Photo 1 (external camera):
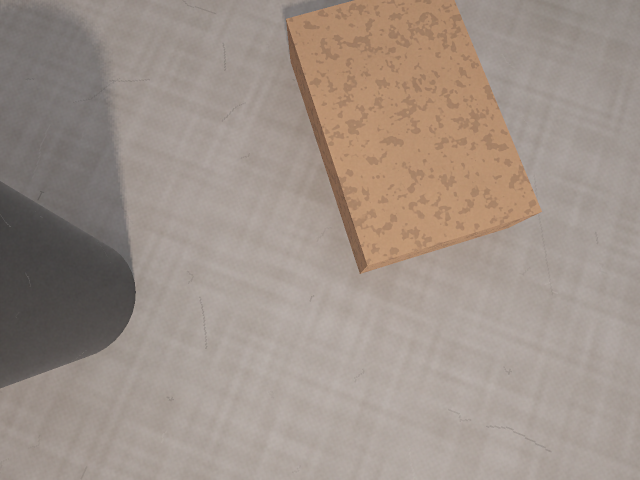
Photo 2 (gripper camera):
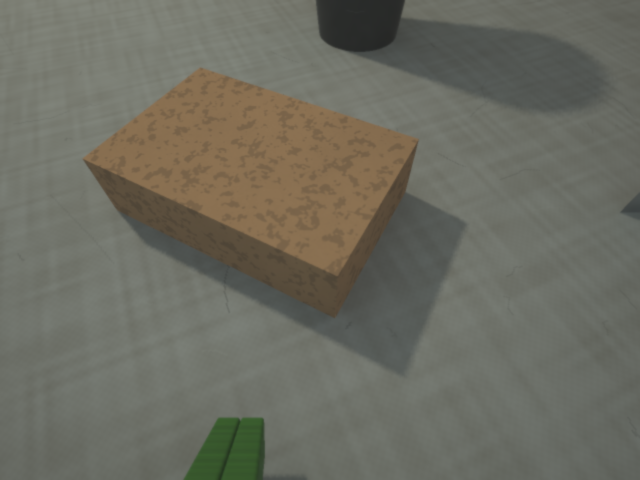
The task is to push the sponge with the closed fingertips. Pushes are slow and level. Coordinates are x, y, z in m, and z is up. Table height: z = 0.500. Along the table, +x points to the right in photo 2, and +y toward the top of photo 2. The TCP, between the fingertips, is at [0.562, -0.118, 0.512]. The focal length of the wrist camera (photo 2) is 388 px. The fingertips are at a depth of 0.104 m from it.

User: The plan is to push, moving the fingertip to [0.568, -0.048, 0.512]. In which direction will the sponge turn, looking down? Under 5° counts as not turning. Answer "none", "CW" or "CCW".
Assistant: CCW
